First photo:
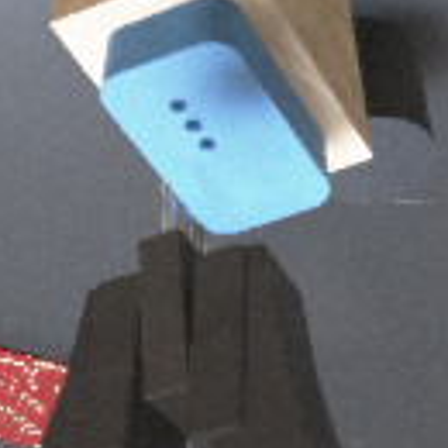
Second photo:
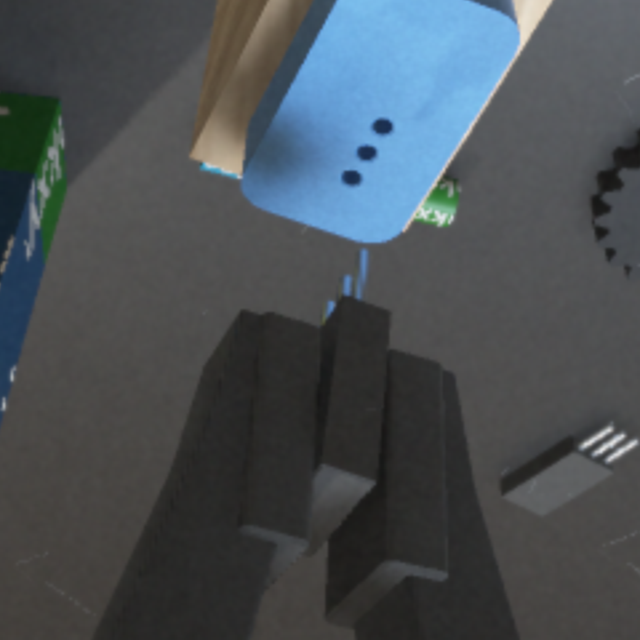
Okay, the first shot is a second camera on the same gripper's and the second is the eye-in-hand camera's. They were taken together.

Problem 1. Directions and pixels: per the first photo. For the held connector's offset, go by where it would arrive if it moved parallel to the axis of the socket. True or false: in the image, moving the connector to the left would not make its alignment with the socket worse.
False
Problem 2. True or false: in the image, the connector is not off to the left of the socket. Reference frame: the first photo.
False
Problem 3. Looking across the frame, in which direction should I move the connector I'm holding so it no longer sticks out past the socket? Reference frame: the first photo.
To the right.
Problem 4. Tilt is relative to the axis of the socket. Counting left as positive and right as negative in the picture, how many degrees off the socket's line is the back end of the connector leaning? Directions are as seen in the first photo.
-4°
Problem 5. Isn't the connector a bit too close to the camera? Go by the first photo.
Yes
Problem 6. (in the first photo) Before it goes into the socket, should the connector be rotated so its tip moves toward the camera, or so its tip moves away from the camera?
It should be rotated so its tip moves toward the camera.
